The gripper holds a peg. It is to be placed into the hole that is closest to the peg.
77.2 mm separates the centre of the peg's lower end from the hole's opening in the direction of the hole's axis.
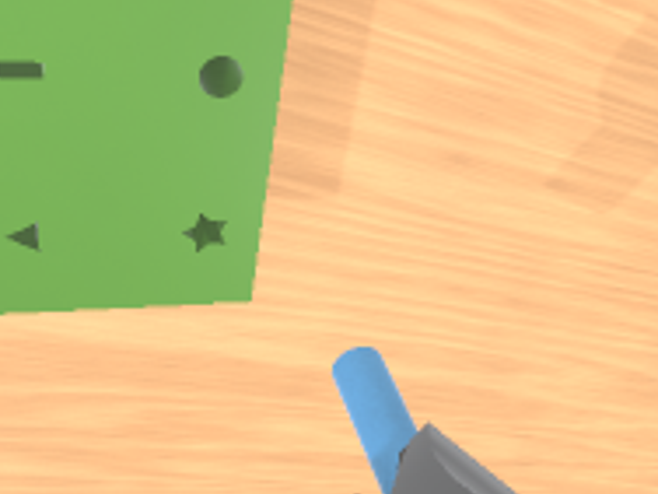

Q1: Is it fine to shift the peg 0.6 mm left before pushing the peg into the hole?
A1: Yes. It's already straight, so go ahead.
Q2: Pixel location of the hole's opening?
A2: (221, 77)
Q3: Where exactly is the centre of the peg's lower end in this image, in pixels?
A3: (357, 366)
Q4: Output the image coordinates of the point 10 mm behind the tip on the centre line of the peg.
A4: (383, 423)
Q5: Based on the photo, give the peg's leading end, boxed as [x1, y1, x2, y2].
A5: [331, 346, 382, 386]
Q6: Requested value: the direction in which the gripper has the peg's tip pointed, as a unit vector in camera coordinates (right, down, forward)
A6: [-0.32, -0.68, 0.66]
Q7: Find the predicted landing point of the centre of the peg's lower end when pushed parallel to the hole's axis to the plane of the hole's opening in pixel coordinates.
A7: (223, 74)
